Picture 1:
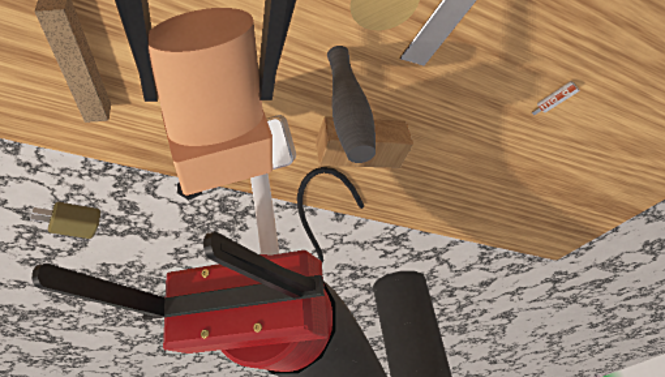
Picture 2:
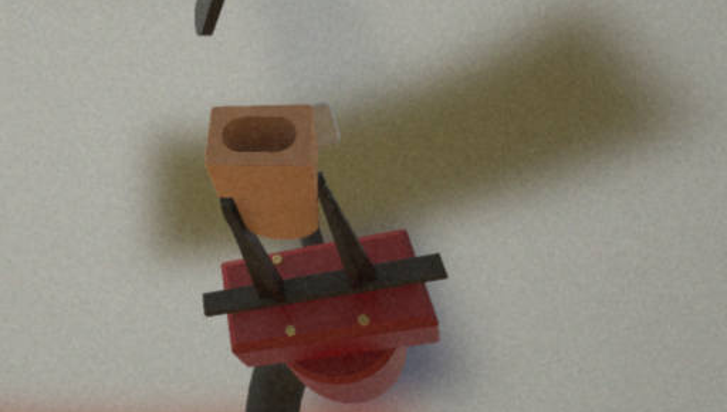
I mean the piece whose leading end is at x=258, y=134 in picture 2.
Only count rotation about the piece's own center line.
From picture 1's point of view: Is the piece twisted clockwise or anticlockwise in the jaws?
Anticlockwise
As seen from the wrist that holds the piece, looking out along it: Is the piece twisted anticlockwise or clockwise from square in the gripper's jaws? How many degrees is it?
Anticlockwise, 12 degrees
